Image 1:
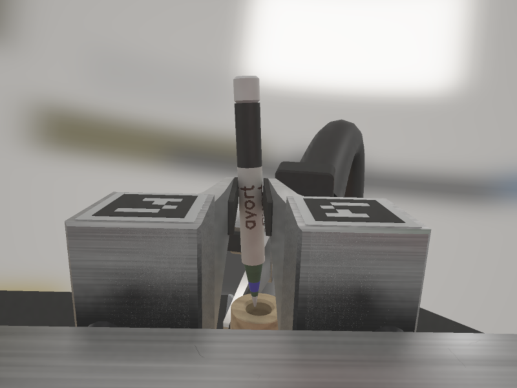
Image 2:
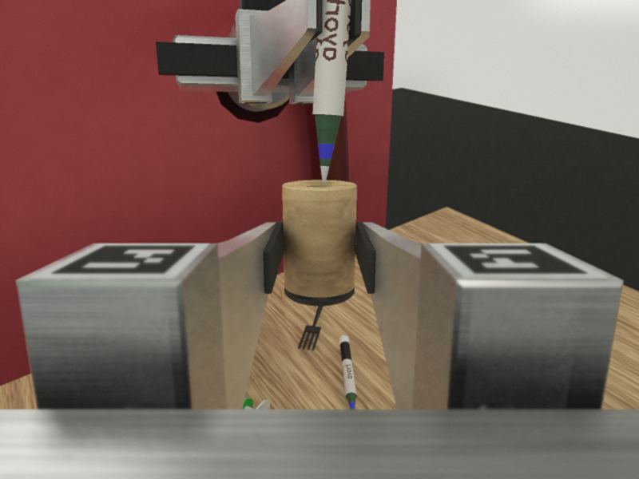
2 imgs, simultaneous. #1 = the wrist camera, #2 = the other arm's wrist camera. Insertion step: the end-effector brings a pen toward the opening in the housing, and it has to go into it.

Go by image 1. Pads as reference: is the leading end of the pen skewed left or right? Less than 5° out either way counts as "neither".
neither

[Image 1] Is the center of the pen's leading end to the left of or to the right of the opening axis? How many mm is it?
left, 1.8 mm

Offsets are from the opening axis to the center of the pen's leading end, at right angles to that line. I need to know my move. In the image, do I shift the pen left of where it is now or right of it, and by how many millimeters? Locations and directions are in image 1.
Right of it, 1.8 mm

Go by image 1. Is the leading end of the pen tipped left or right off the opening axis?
right

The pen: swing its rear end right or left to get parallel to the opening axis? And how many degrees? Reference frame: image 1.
right, 3°
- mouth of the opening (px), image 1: (258, 306)
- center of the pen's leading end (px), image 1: (255, 306)
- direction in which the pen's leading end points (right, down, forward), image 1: [0.03, 0.97, 0.24]
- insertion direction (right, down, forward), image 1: [-0.03, 0.97, 0.23]
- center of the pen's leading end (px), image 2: (324, 182)
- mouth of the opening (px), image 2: (319, 184)
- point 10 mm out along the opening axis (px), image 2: (319, 156)
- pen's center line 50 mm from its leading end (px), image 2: (332, 34)
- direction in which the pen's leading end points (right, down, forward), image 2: [-0.06, 0.97, 0.23]
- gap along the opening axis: 0.7 mm
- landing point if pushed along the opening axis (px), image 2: (324, 184)
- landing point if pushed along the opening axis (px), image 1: (255, 307)

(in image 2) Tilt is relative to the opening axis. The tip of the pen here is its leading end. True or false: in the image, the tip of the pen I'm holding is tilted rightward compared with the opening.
False
